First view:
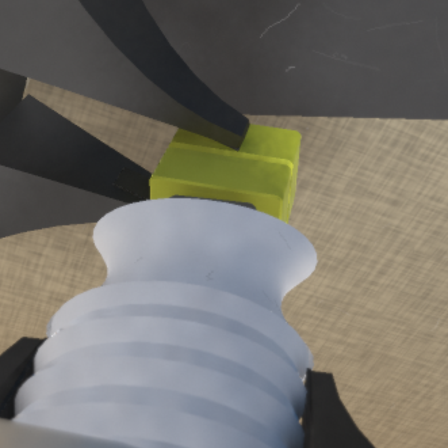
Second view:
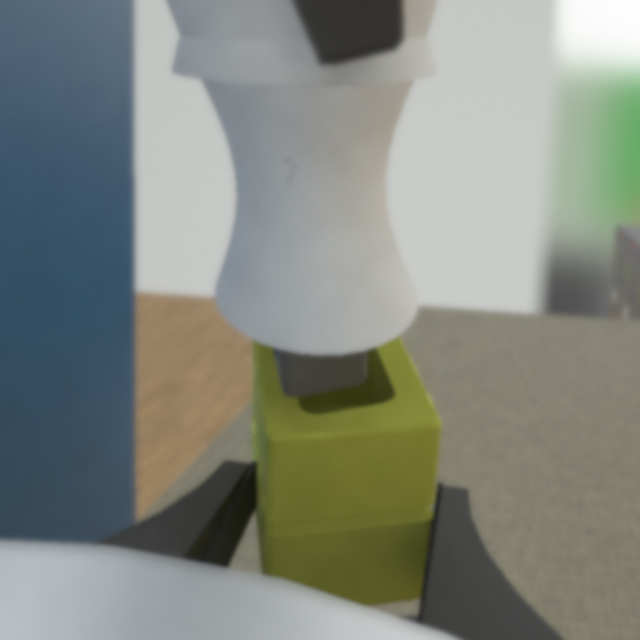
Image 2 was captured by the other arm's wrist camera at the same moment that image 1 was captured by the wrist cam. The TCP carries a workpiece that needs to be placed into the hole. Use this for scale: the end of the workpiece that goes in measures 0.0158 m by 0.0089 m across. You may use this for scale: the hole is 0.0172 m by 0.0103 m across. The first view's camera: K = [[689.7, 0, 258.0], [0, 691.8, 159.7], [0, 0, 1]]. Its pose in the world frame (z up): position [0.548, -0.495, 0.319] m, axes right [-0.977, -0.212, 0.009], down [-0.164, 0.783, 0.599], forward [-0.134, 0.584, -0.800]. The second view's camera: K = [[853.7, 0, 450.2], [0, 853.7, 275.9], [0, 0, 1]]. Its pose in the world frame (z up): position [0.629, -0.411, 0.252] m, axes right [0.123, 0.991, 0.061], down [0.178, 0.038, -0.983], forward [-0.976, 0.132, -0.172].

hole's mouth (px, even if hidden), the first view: (214, 225)
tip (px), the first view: (212, 218)
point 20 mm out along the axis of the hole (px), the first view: (183, 303)
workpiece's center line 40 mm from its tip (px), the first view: (166, 399)
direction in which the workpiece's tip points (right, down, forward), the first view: [0.09, -0.52, 0.85]
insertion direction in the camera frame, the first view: [0.20, -0.55, 0.81]
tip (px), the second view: (318, 365)
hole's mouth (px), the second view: (339, 371)
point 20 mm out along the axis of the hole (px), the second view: (346, 197)
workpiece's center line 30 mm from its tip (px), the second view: (306, 83)
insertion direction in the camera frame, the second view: [-0.08, 0.92, 0.37]
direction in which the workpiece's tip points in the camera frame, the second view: [-0.01, 0.96, 0.30]
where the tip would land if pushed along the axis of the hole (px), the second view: (317, 373)
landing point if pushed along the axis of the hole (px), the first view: (213, 214)
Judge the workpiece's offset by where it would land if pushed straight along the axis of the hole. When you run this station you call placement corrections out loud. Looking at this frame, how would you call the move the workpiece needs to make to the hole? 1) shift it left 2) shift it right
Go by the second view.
2
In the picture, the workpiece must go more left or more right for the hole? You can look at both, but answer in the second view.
More right
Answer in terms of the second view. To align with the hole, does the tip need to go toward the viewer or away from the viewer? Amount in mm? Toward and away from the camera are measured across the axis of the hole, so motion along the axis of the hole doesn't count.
away, 1 mm
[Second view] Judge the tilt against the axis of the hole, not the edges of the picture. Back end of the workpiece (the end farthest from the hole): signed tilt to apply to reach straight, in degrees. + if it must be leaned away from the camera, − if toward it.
-5°
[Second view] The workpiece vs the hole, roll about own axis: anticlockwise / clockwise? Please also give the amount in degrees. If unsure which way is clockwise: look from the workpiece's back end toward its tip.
0°
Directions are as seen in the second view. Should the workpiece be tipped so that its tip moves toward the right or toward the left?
Its tip should move toward the left.
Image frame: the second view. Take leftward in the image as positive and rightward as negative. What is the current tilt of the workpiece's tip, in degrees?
-4°
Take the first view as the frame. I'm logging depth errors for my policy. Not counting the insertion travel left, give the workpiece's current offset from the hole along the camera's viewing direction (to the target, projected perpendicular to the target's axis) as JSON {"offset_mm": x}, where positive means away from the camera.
{"offset_mm": -2}
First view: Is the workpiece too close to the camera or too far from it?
Too close
